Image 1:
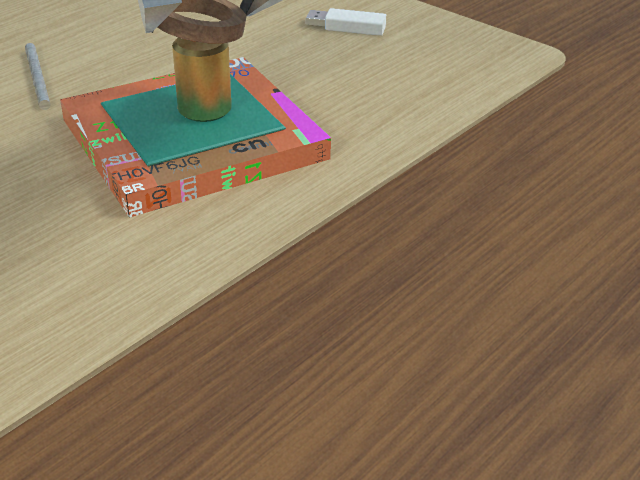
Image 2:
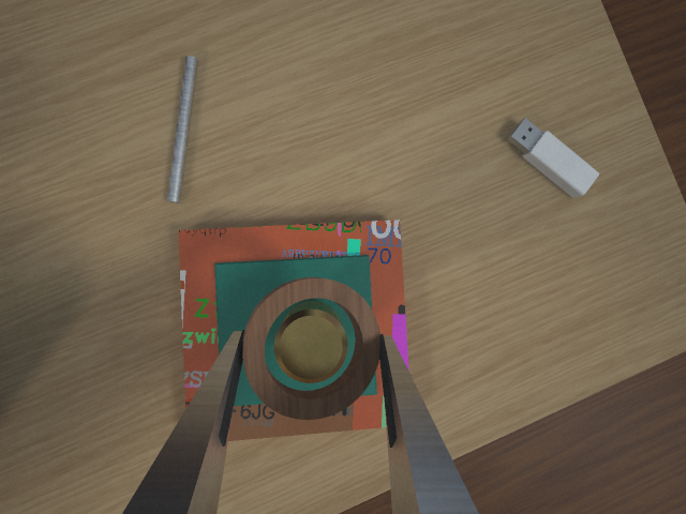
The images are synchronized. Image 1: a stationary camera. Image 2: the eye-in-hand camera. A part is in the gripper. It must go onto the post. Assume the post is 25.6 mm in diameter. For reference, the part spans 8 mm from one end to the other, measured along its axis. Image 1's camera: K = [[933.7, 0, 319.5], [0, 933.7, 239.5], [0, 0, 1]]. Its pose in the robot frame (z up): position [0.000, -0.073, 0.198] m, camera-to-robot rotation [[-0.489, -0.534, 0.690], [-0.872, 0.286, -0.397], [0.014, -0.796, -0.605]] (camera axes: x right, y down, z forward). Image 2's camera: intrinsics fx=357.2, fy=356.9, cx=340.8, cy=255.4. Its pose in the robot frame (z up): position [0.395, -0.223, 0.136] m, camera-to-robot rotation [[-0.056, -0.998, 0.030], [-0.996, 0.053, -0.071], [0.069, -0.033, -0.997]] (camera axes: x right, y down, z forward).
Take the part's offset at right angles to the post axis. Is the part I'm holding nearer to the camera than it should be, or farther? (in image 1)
It's farther than it should be.
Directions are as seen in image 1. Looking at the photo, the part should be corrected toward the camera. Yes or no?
Yes
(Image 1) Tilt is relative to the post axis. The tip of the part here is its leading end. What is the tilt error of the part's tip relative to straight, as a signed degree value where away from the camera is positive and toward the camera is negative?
-4°
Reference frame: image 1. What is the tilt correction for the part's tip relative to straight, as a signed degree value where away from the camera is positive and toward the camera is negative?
+4°
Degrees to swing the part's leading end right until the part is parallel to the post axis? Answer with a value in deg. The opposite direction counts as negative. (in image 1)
12
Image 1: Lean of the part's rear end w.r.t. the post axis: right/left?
right
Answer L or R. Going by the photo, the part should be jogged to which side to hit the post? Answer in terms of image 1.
R
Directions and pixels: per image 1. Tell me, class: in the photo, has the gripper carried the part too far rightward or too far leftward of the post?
It has carried it too far leftward.
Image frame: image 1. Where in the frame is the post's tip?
[200, 40]
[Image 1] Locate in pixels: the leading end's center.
[196, 24]
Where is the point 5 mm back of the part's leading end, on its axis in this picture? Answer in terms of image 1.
[198, 14]
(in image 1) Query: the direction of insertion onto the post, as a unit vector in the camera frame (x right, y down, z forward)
[-0.01, 0.80, 0.61]
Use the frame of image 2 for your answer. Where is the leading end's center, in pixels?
[310, 343]
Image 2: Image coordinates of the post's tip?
[311, 347]
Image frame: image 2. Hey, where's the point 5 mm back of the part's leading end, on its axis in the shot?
[313, 346]
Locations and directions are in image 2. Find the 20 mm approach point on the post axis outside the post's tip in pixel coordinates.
[310, 362]
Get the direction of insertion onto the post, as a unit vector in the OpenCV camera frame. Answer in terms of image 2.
[-0.07, 0.03, 1.00]
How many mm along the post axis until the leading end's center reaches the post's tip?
6 mm
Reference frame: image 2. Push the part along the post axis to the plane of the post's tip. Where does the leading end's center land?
[310, 339]
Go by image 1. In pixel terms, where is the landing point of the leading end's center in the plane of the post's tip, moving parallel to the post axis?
[197, 37]
